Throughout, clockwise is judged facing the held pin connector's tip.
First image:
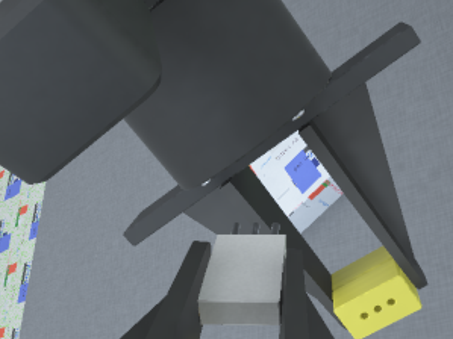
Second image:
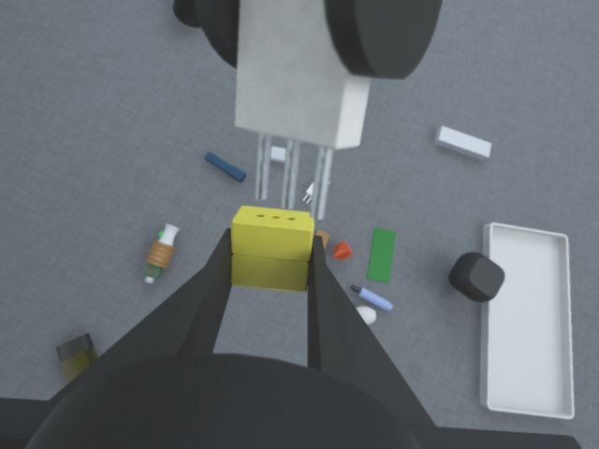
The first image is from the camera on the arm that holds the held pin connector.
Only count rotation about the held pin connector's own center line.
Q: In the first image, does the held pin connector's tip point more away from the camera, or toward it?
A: away
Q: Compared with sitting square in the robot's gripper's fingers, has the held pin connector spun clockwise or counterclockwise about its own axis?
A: clockwise
